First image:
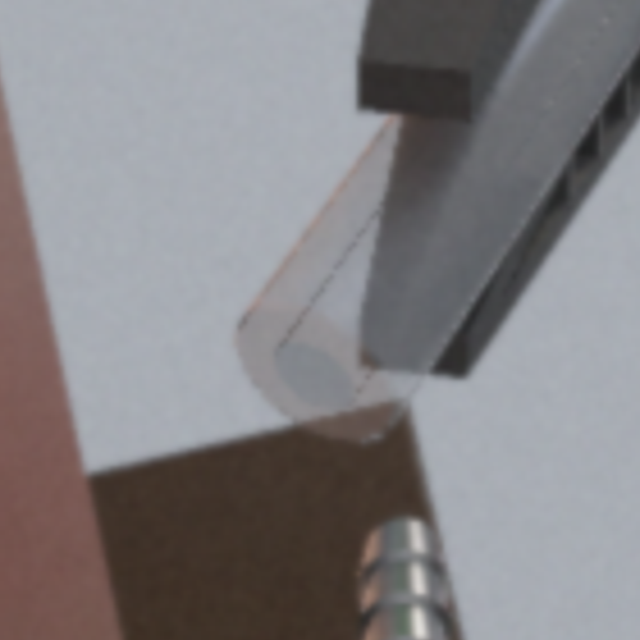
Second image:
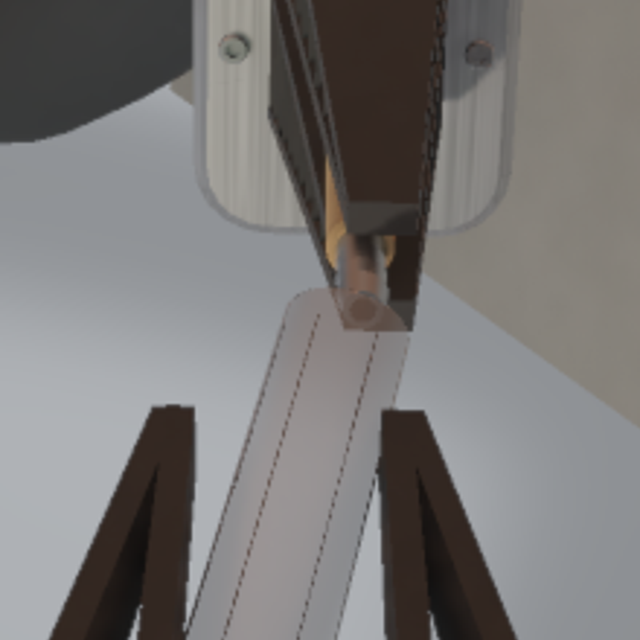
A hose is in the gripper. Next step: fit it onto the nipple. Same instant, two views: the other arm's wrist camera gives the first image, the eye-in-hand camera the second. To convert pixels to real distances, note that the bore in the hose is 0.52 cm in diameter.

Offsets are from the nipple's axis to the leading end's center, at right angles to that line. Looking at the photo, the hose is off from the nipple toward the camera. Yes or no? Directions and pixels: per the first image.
Yes
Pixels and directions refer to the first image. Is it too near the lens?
Yes
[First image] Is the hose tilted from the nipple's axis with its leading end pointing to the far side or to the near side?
Far side
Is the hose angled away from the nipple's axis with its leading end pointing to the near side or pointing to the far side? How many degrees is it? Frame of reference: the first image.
14.7° to the far side
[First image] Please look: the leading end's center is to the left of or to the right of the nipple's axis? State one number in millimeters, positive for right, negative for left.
-4.9
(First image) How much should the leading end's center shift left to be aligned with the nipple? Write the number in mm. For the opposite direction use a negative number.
-4.9
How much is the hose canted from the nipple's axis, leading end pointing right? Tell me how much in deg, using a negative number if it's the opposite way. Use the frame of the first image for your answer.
-27.4
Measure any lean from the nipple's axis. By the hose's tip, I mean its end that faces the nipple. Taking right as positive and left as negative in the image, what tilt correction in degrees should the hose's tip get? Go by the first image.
27.4°
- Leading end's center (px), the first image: (314, 376)
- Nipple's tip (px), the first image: (403, 547)
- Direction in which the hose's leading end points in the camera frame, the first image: [-0.45, 0.59, -0.67]
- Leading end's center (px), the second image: (347, 325)
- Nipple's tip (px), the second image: (363, 309)
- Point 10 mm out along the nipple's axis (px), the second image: (365, 361)
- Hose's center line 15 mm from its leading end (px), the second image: (303, 482)
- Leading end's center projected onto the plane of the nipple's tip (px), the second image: (345, 259)
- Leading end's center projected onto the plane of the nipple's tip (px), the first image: (310, 522)
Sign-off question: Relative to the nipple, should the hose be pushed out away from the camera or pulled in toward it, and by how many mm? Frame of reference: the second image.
Out away from the camera, 5.0 mm
